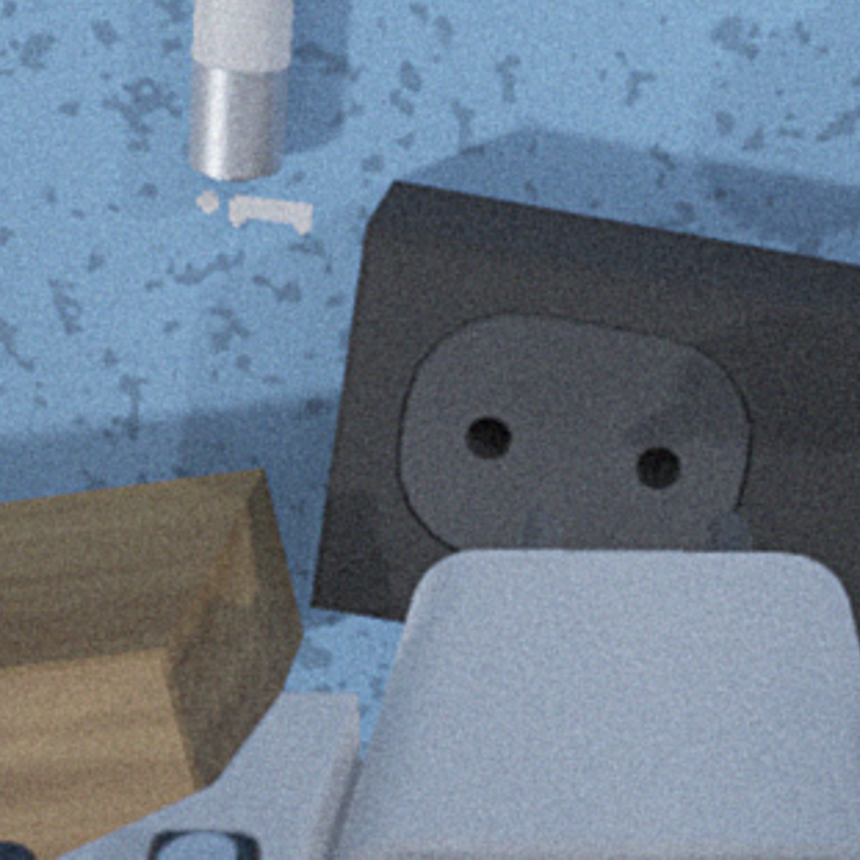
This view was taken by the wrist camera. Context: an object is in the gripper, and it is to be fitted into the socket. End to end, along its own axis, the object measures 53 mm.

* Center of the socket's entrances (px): (573, 453)
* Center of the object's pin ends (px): (634, 527)
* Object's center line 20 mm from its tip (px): (629, 640)
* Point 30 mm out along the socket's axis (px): (560, 604)
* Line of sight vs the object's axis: 29 degrees
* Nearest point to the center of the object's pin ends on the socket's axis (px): (569, 507)
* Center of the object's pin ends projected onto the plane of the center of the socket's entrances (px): (634, 472)
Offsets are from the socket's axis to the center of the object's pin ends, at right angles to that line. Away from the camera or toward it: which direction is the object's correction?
Toward the camera.
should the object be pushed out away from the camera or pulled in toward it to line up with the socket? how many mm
pulled in toward the camera, 2 mm
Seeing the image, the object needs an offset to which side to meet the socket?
The left
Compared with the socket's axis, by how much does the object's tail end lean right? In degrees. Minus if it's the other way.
-1
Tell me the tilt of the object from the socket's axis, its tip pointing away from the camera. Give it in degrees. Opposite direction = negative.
0
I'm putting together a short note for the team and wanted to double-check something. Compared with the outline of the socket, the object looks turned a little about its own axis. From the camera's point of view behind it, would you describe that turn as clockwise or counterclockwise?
Counterclockwise
